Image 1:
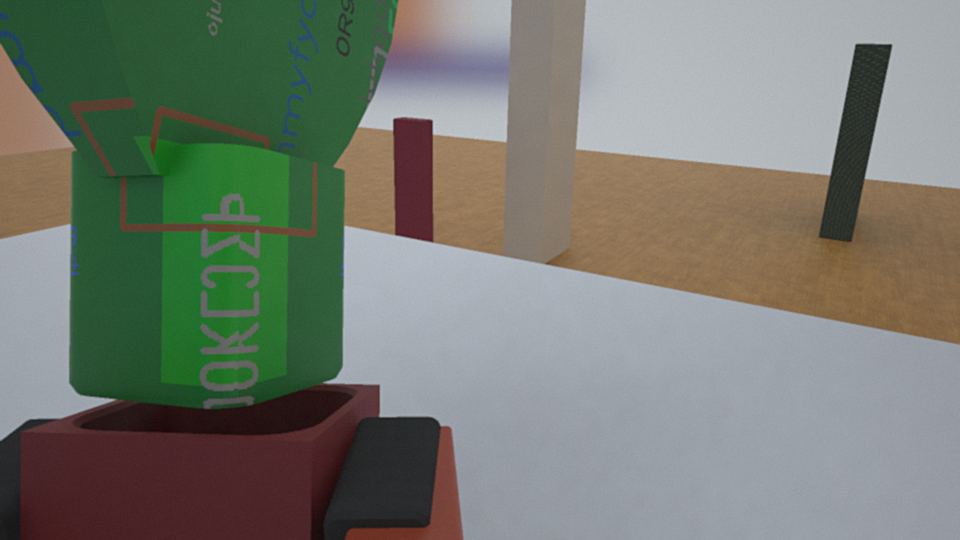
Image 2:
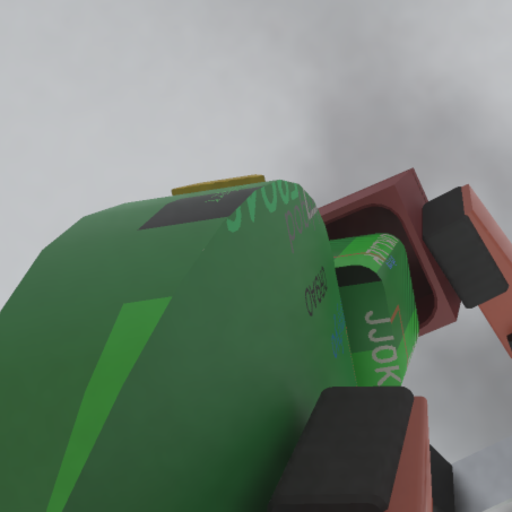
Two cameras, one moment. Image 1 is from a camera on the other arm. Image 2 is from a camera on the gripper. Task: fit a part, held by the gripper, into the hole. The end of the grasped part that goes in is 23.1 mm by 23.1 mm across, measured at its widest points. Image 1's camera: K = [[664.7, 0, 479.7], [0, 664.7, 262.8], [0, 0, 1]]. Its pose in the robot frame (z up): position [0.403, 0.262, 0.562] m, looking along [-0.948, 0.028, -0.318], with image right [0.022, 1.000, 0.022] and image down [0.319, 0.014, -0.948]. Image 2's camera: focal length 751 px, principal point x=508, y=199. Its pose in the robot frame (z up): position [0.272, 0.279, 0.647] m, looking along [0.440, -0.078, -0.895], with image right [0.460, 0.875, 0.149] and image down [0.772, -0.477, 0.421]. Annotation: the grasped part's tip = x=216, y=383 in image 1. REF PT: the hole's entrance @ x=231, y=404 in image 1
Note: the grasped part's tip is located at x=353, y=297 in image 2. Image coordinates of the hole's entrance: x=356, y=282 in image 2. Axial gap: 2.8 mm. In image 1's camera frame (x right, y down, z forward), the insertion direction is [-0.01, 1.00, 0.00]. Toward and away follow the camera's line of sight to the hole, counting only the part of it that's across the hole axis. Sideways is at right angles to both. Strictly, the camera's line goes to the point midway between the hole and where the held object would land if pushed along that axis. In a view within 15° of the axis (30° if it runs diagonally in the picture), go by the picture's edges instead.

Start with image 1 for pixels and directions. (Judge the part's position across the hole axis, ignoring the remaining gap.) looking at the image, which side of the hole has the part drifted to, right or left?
left
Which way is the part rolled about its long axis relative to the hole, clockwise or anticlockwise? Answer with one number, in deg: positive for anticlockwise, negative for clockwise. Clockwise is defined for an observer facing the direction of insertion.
-14
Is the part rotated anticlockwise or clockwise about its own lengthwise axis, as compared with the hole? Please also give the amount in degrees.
14° clockwise
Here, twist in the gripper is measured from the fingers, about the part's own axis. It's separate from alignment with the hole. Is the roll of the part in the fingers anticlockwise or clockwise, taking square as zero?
anticlockwise
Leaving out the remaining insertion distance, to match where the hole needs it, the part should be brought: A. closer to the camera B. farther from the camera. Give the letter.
B
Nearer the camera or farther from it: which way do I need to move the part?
Farther from it.
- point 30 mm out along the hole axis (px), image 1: x=234, y=148
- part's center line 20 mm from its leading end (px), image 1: x=218, y=209
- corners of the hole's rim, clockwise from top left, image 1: x=54, y=427, x=183, y=382, x=362, y=387, x=298, y=435
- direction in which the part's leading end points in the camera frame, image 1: [-0.01, 1.00, 0.00]
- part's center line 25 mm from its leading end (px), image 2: x=319, y=343
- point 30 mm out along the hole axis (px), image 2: x=316, y=335
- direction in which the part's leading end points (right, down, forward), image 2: [0.00, -0.16, 0.99]
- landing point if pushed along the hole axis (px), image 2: x=356, y=292
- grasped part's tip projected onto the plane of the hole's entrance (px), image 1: x=216, y=407
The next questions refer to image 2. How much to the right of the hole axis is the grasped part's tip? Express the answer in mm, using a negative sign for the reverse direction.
-0.2
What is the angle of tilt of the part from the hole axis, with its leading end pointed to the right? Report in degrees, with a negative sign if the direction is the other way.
0
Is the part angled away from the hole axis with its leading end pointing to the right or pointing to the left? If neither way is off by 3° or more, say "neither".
neither
